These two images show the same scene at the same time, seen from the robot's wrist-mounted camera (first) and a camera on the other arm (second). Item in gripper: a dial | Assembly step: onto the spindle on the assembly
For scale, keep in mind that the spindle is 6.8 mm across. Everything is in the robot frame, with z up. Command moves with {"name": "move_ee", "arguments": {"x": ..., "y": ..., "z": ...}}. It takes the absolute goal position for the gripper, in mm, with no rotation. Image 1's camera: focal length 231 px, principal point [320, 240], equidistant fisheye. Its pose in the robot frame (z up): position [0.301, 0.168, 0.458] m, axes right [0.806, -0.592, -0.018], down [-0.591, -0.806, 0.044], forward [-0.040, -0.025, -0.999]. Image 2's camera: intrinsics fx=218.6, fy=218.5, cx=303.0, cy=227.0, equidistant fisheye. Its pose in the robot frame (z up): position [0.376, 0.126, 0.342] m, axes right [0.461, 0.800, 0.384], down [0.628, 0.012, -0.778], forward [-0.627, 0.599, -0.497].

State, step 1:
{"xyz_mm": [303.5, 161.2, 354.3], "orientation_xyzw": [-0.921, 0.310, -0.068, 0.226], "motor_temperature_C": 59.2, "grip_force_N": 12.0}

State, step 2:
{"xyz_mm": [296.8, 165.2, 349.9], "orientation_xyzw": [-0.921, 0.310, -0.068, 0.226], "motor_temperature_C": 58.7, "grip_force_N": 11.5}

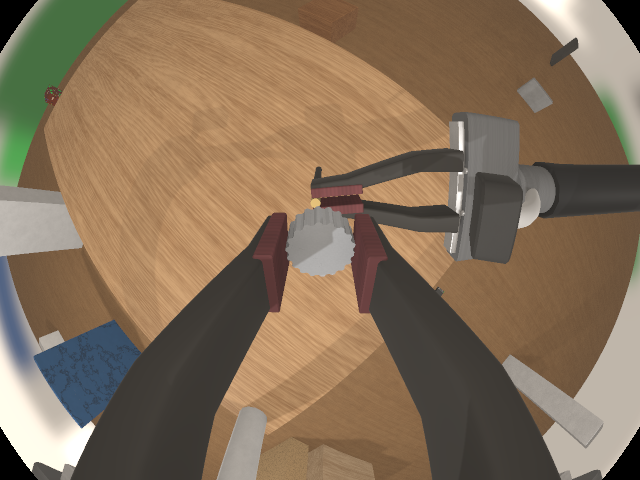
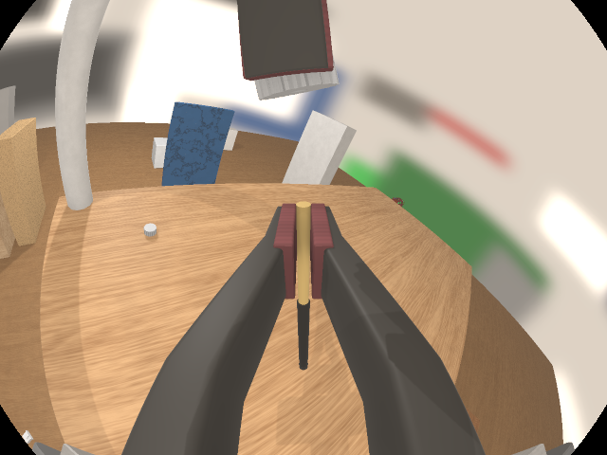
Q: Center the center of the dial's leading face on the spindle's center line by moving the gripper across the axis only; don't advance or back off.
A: {"name": "move_ee", "arguments": {"x": 294.8, "y": 168.2, "z": 350.5}}
